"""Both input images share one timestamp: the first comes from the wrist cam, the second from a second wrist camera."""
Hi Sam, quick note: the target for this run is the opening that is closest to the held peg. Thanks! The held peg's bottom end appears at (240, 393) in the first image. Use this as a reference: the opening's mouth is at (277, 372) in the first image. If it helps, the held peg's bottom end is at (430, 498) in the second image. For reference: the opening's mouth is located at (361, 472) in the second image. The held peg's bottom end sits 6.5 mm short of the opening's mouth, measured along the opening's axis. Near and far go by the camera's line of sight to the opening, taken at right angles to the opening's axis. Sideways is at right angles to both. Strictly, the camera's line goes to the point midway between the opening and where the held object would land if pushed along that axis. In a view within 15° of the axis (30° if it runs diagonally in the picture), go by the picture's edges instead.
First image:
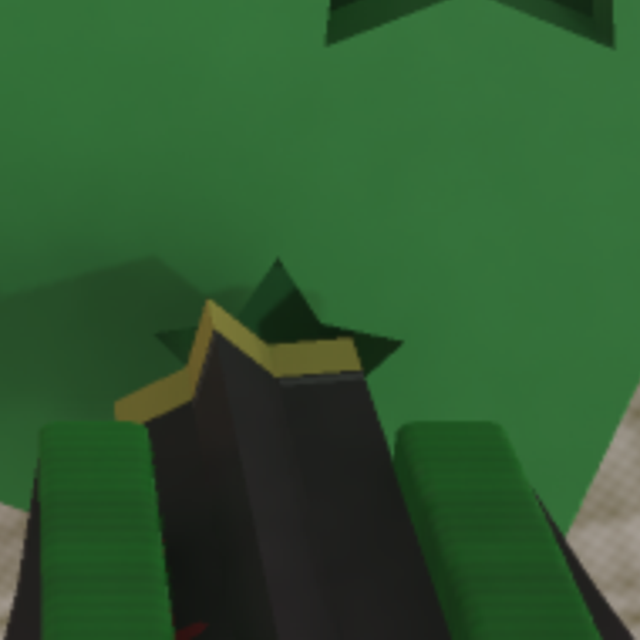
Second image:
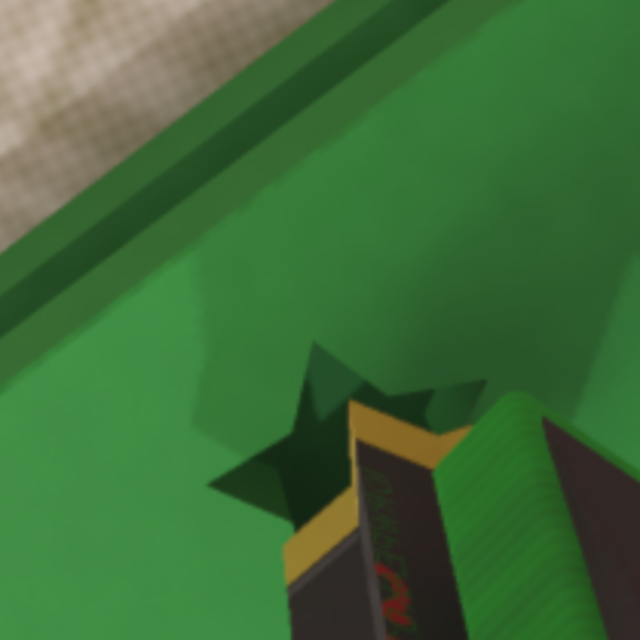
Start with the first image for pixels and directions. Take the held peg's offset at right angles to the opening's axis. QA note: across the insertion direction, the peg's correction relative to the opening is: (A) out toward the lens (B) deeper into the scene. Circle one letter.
B
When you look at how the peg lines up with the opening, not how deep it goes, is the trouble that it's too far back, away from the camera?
No
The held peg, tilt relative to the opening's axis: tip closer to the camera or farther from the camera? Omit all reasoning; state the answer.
Closer
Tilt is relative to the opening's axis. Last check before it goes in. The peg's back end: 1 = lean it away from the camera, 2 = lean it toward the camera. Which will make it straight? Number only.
2
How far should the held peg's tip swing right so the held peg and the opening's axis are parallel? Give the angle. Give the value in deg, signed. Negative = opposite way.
+7
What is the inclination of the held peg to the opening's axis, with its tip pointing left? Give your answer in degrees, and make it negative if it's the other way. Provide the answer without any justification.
+7
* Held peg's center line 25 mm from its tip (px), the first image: (287, 607)
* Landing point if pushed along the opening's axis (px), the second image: (410, 449)
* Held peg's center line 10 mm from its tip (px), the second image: (450, 591)
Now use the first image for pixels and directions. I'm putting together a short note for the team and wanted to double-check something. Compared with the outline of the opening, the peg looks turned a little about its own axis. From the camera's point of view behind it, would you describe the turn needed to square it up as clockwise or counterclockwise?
Clockwise
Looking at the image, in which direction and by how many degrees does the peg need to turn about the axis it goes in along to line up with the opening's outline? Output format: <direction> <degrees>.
clockwise 15
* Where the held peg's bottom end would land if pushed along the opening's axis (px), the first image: (238, 351)
